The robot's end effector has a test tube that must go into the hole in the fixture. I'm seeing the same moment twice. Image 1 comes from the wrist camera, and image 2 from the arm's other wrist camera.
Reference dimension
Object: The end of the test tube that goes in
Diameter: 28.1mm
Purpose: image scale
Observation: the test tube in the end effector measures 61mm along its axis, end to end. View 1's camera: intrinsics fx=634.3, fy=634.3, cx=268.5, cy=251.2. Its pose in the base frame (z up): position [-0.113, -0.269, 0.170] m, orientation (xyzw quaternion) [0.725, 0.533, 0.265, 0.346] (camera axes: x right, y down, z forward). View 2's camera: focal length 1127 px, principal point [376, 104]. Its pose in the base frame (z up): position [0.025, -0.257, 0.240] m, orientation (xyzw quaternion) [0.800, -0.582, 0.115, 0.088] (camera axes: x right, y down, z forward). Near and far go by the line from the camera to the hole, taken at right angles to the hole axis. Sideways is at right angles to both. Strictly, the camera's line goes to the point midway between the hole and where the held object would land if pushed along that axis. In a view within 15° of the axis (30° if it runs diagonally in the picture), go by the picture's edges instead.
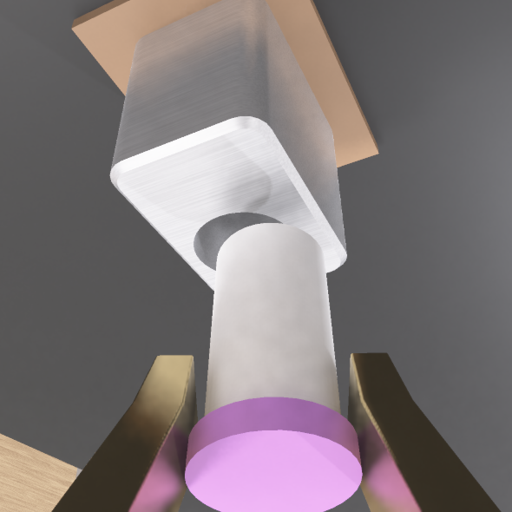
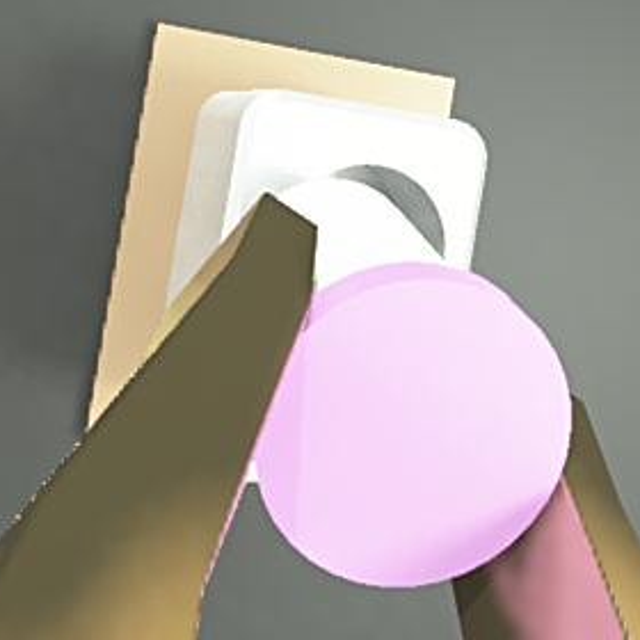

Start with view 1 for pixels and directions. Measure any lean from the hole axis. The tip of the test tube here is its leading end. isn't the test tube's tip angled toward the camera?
no

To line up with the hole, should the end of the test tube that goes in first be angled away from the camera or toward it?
toward

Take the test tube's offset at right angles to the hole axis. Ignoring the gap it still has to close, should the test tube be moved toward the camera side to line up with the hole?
No

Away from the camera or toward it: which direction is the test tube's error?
Toward the camera.
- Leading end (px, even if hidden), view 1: [270, 261]
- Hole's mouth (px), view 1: [244, 246]
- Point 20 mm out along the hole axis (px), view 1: [244, 306]
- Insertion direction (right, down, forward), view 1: [-0.02, -0.78, 0.62]
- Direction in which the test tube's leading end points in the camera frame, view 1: [-0.01, -0.67, 0.74]
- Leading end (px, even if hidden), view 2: [326, 266]
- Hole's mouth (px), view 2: [366, 248]
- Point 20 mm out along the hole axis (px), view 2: [403, 265]
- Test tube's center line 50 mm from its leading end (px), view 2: [394, 394]
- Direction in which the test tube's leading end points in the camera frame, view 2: [-0.20, -0.15, 0.97]
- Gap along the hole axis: 10 mm
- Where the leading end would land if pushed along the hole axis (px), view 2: [311, 257]
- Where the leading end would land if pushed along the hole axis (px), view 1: [270, 231]

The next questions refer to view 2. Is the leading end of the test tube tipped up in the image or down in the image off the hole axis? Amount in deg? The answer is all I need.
Up, 10 degrees

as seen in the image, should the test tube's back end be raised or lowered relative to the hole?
it should be raised.

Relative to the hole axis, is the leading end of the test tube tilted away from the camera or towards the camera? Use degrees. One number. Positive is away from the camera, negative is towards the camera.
+1
